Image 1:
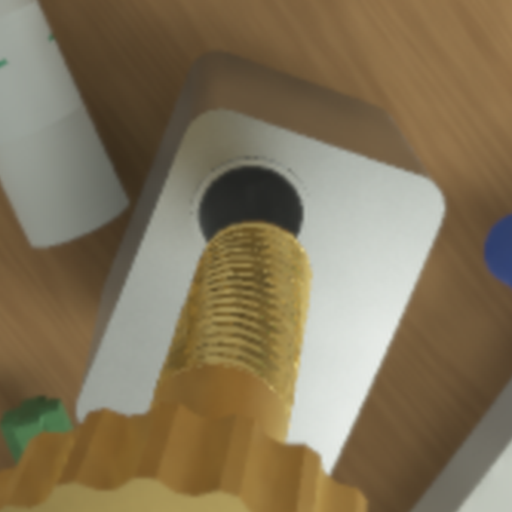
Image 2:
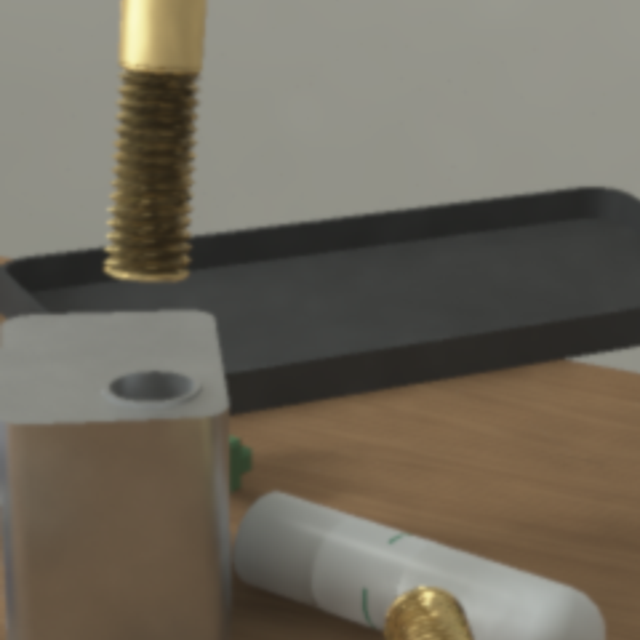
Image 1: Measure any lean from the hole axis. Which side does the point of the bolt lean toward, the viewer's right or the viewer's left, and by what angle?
The viewer's right, 8°
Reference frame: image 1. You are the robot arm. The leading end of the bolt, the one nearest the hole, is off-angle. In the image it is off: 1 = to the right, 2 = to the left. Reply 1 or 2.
1
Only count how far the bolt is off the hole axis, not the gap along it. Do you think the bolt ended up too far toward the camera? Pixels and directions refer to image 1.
No
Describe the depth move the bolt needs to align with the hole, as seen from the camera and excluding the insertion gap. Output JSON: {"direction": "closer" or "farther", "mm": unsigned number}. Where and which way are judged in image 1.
{"direction": "closer", "mm": 1.8}
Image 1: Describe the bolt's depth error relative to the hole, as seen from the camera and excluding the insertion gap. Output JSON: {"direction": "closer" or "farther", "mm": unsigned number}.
{"direction": "farther", "mm": 1.8}
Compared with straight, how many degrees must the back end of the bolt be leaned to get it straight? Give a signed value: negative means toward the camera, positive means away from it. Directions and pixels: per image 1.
-6°
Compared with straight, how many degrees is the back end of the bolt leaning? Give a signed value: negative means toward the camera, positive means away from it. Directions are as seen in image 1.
+6°
